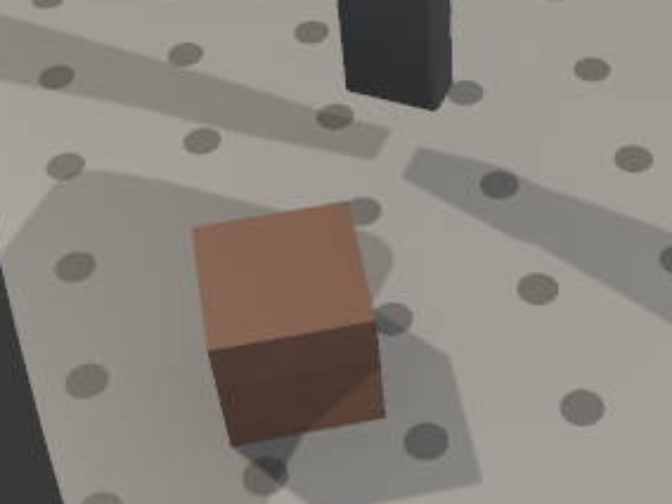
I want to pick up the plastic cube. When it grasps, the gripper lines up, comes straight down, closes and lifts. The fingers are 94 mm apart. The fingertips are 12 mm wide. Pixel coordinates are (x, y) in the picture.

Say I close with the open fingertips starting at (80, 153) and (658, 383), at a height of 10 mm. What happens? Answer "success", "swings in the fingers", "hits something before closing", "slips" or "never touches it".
slips
